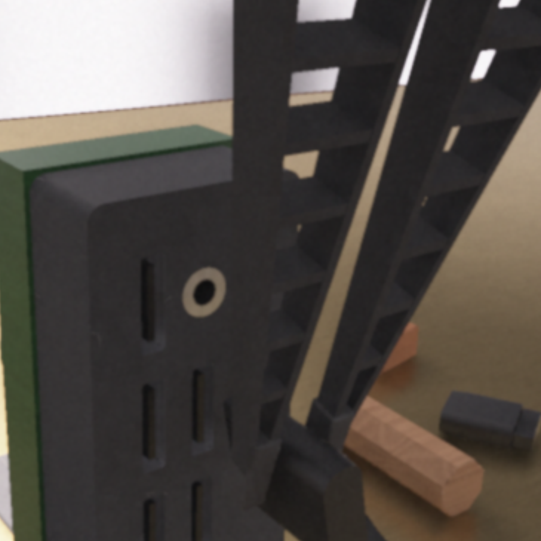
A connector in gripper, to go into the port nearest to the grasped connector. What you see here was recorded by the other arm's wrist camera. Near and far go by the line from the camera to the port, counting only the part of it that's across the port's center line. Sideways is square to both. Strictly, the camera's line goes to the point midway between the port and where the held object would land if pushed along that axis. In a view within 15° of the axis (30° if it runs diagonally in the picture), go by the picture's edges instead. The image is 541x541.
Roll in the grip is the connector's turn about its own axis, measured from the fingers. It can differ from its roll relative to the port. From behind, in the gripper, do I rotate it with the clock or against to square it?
with

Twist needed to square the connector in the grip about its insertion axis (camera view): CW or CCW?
CW

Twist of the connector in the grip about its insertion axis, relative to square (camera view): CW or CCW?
CCW

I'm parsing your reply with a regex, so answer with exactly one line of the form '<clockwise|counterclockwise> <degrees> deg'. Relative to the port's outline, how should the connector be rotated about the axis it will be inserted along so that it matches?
clockwise 12 deg

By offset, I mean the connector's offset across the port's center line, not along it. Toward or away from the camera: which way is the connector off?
Toward the camera

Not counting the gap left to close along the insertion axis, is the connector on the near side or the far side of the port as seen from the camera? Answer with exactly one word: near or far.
near

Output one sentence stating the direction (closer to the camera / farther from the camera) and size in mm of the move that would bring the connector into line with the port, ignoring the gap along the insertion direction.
Move it 1.8 mm farther from the camera.
